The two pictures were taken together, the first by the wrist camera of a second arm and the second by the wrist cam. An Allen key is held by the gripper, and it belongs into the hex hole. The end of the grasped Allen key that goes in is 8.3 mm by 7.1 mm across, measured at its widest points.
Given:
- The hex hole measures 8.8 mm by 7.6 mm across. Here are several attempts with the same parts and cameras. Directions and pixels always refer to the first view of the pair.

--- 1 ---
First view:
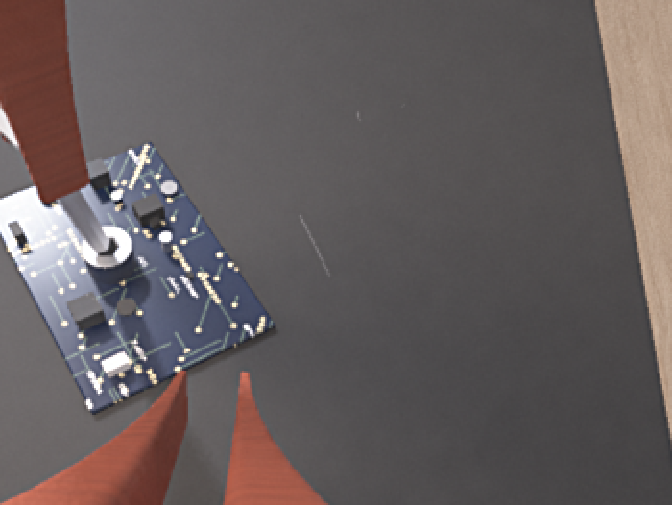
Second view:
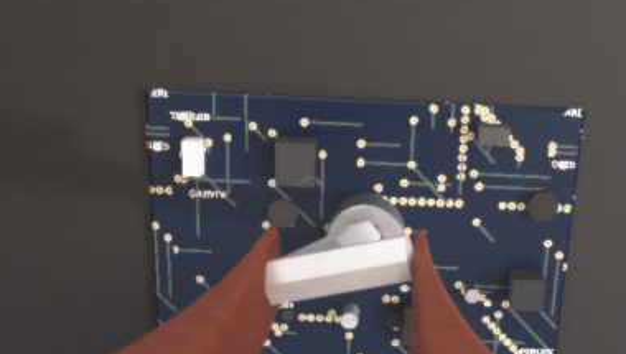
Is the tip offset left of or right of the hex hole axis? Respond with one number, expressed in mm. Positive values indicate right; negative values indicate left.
-2

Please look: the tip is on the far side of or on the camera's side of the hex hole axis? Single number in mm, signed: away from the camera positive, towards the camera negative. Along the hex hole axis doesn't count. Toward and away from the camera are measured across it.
-1
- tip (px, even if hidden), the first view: (99, 243)
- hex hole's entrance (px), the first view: (106, 246)
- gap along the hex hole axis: 3 mm

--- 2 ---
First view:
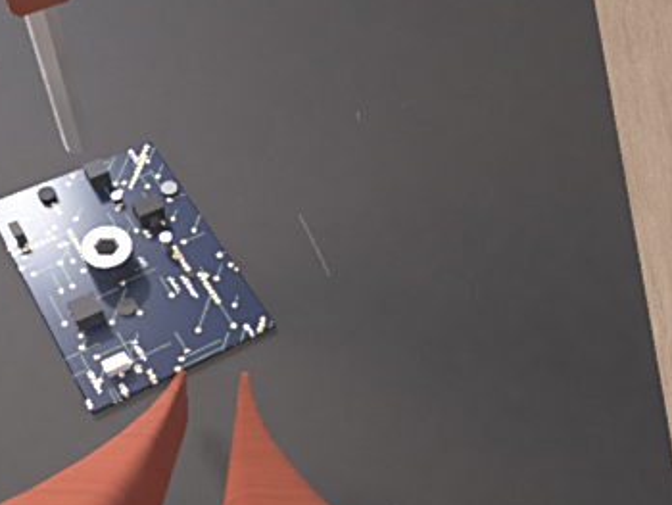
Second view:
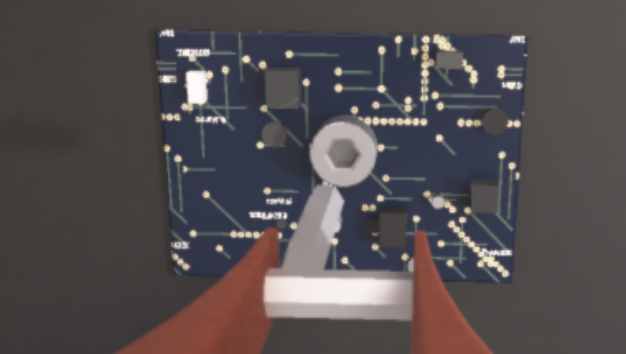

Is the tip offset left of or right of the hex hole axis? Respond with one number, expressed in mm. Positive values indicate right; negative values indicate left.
0

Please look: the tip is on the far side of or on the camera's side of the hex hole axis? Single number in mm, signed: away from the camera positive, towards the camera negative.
0
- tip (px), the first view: (78, 146)
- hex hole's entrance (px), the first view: (106, 246)
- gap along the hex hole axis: 46 mm

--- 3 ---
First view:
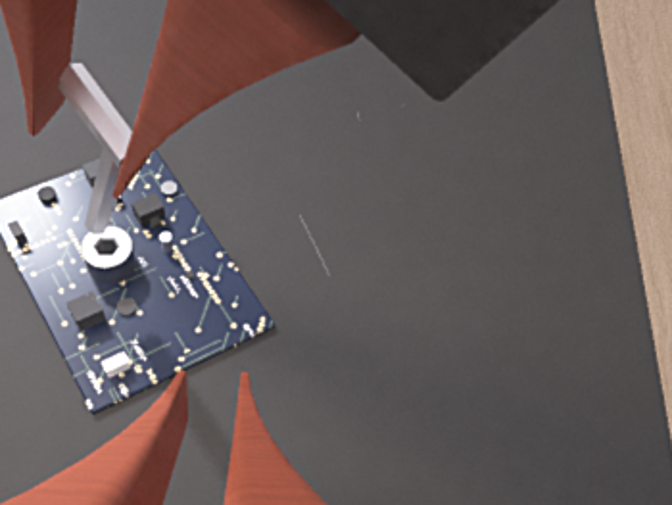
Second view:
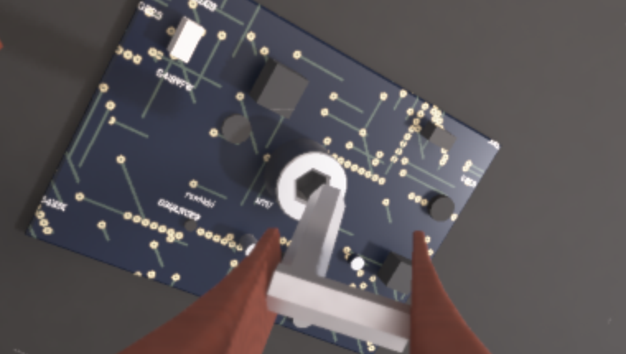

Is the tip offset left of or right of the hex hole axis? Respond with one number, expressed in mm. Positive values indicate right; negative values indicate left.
-1

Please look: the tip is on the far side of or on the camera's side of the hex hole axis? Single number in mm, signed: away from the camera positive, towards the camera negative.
-3
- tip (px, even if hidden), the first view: (96, 225)
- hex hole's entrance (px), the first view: (106, 246)
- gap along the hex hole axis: 15 mm

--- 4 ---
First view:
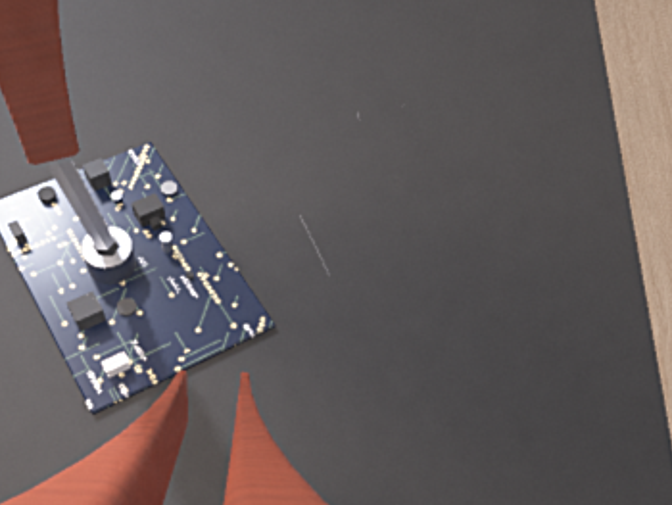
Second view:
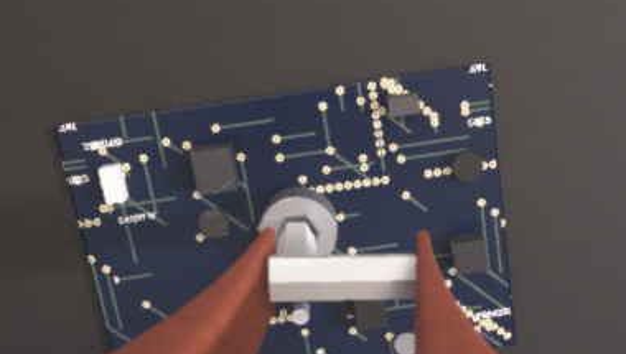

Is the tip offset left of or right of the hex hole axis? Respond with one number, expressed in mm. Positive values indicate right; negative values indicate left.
0

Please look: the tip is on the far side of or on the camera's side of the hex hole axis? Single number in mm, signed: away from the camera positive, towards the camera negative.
0
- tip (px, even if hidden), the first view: (104, 242)
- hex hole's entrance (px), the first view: (106, 246)
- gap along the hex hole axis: 2 mm

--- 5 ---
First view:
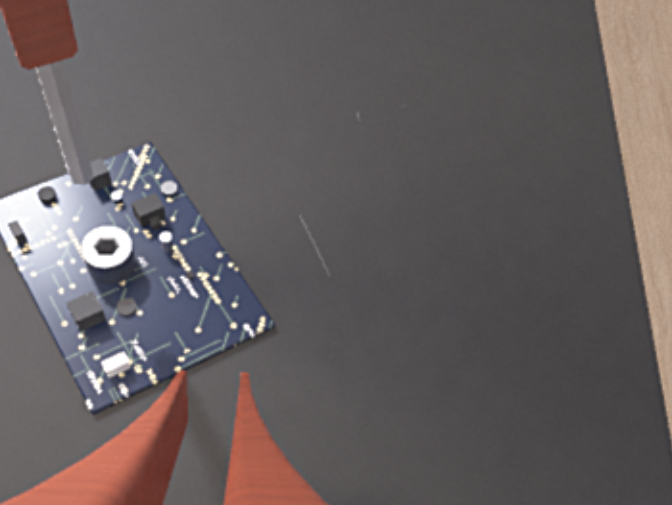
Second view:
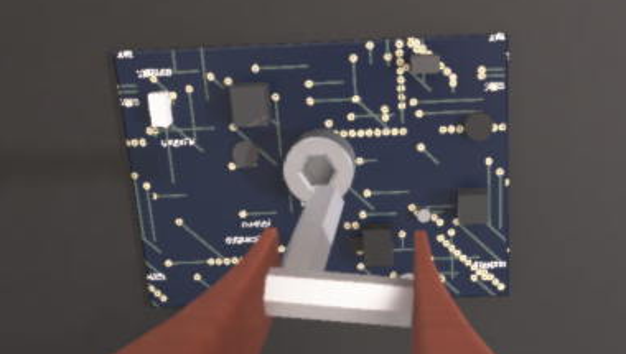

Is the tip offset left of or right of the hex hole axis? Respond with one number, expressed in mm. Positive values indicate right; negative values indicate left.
-2

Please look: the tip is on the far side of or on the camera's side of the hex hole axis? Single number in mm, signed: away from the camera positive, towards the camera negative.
5
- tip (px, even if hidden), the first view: (82, 177)
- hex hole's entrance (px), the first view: (106, 246)
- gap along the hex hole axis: 29 mm

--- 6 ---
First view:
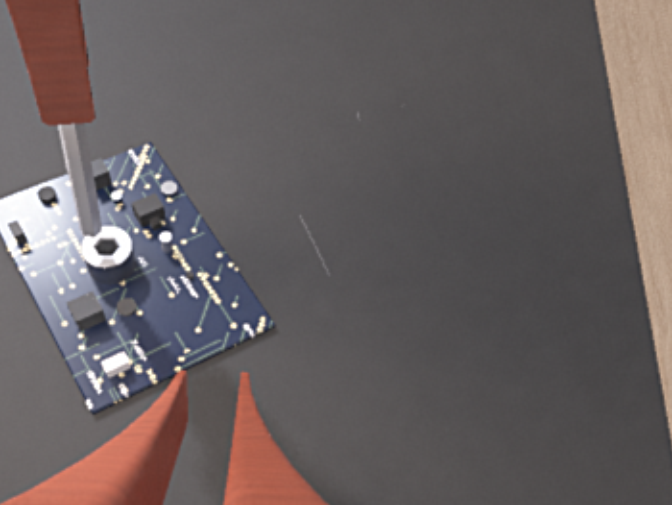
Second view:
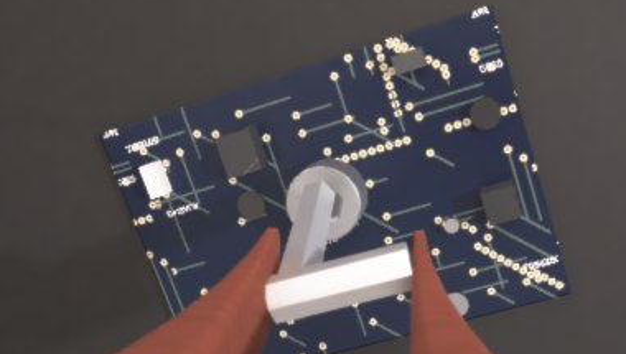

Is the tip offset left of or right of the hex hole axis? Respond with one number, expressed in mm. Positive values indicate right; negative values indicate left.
-4
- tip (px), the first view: (91, 231)
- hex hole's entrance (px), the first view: (106, 246)
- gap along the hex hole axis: 8 mm
